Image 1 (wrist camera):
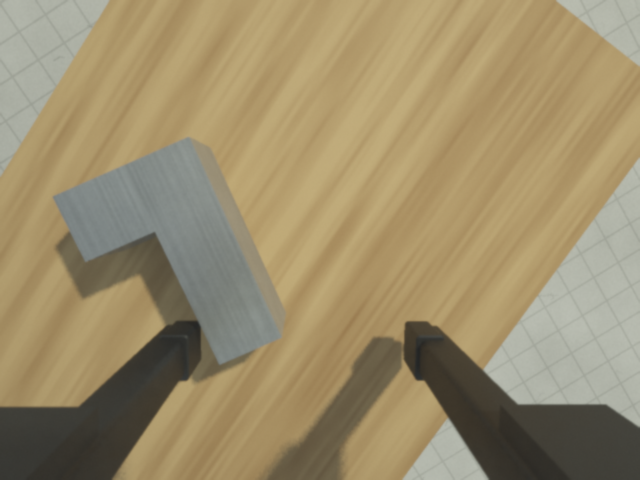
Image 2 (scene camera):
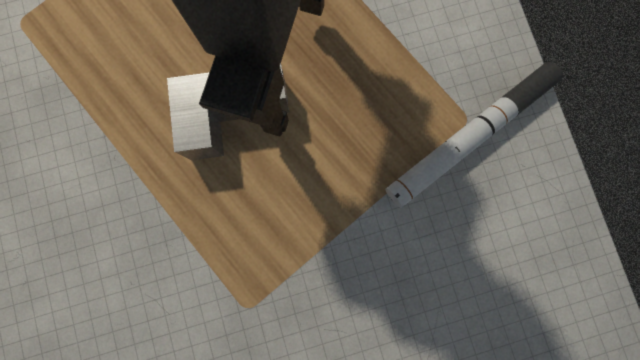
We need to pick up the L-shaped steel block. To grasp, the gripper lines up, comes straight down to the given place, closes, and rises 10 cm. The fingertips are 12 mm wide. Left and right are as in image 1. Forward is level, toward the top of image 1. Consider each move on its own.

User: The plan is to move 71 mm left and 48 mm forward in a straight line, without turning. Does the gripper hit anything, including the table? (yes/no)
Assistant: yes

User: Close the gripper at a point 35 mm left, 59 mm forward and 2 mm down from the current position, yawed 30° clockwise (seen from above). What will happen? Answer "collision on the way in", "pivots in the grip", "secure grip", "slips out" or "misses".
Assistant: slips out

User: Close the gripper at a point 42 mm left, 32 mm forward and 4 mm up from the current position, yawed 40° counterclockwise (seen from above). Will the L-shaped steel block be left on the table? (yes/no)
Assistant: no

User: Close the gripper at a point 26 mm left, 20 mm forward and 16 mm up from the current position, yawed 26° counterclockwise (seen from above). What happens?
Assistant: The fingers miss it, and close on air.

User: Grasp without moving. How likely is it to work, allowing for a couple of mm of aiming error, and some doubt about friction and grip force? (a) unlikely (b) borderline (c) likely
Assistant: a

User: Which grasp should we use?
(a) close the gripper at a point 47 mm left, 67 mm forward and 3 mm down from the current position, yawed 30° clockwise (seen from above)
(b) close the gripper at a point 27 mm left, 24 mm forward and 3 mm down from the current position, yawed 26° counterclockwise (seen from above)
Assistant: (b)

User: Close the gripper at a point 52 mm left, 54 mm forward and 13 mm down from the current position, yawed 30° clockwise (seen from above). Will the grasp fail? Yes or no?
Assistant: Yes

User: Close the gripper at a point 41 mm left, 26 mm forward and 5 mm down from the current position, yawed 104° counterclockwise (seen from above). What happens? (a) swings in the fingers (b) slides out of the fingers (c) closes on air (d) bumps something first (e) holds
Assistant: d

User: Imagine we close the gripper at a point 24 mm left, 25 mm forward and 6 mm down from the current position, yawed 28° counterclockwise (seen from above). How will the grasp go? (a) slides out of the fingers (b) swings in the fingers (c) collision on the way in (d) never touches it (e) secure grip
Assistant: e

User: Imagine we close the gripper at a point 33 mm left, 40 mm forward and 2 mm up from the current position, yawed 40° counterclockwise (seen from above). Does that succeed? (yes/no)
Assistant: yes

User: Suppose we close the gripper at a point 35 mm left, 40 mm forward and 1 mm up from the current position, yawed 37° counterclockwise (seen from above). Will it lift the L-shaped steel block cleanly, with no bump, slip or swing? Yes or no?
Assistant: Yes

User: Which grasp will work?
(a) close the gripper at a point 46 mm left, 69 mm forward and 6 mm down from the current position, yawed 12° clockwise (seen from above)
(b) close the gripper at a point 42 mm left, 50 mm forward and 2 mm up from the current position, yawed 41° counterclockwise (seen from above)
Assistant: (b)
